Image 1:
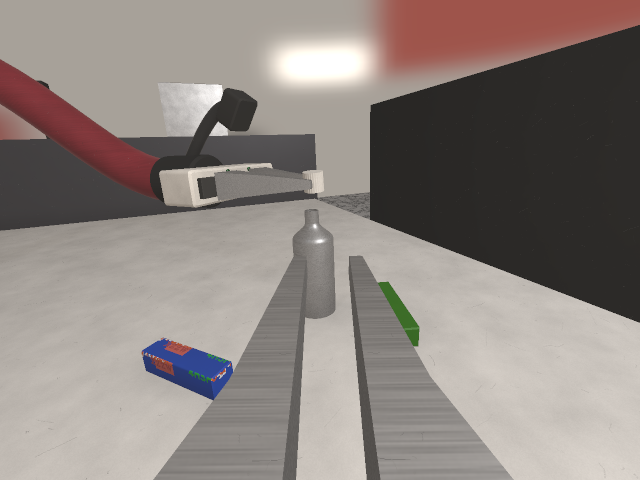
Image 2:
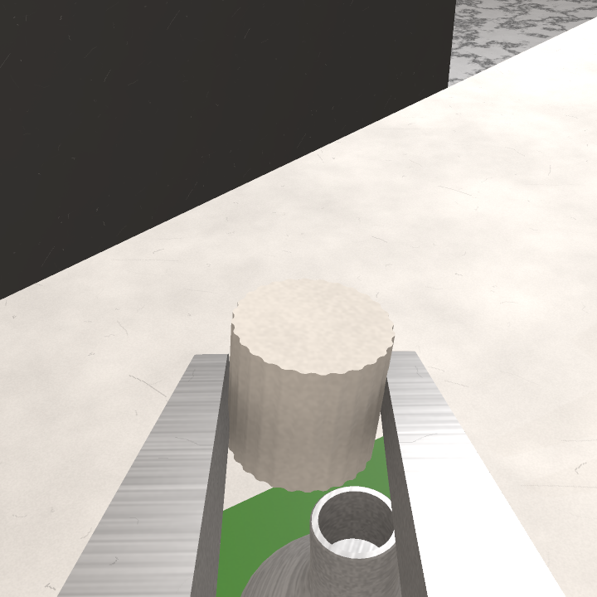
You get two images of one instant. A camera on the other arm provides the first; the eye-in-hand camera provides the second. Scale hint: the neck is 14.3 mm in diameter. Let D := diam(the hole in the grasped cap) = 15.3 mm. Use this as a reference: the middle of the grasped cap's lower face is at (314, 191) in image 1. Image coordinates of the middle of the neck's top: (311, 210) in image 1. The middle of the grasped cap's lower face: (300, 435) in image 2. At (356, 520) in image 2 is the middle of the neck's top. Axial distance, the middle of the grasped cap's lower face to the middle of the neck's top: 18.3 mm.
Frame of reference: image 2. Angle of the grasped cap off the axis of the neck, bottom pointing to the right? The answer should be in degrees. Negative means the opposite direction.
-6
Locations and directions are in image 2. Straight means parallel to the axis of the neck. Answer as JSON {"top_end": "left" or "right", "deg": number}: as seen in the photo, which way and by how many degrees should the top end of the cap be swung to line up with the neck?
{"top_end": "left", "deg": 6}
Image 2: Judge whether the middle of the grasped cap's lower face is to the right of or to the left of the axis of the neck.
left
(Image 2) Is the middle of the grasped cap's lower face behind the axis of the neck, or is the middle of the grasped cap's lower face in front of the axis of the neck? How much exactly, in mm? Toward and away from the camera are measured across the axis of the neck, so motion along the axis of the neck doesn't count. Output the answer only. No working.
0.5 mm in front
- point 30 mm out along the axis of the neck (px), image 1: (309, 180)
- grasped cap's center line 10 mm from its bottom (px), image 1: (313, 181)
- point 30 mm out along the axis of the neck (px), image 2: (362, 368)
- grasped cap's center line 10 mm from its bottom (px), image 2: (306, 380)
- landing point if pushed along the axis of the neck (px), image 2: (302, 522)
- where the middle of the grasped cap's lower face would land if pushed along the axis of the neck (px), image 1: (315, 208)
